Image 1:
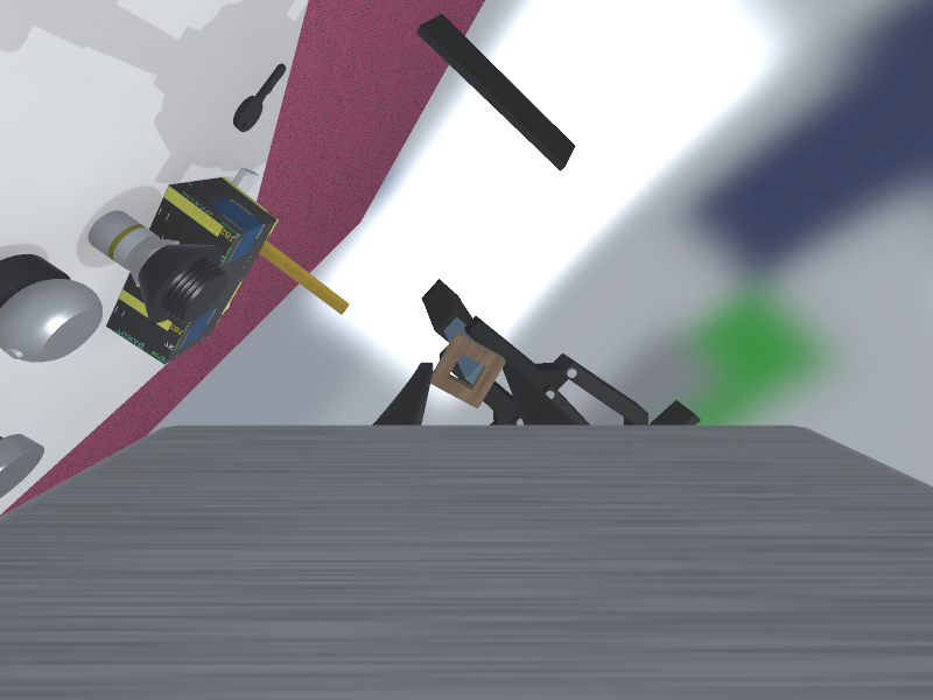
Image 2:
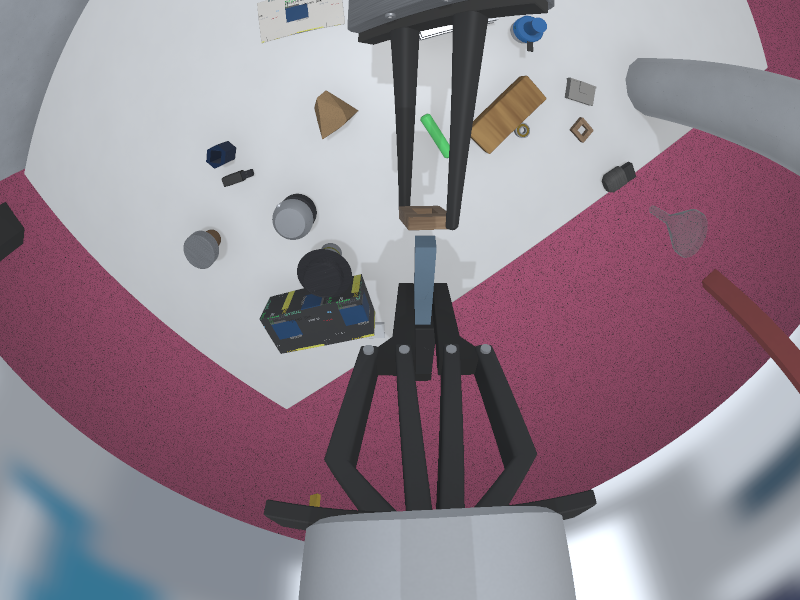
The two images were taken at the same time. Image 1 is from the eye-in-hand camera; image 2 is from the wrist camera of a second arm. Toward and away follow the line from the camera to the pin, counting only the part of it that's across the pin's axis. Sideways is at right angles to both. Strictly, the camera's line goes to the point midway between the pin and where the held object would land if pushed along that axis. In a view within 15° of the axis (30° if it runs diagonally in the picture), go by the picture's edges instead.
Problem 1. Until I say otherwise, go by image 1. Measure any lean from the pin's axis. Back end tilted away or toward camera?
toward
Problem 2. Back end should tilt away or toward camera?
away
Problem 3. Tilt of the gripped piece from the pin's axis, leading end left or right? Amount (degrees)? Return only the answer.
4° right
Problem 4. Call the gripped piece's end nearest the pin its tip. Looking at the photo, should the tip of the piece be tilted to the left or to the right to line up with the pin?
To the left.
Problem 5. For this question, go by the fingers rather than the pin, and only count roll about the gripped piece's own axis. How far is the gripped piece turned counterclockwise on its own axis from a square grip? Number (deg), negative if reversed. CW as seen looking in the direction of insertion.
-29
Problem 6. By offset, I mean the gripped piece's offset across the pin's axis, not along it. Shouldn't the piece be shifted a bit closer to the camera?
No
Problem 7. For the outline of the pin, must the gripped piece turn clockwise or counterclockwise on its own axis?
Clockwise
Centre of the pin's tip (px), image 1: x=482, y=377
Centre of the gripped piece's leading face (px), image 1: x=466, y=368
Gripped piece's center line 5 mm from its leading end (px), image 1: x=467, y=371
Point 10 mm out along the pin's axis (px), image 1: x=488, y=388
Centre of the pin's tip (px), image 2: x=425, y=241
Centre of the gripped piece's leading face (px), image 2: x=424, y=223
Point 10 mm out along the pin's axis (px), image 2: x=426, y=223
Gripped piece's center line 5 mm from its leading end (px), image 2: x=425, y=213
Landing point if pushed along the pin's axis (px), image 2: x=424, y=230
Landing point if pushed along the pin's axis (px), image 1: x=464, y=363
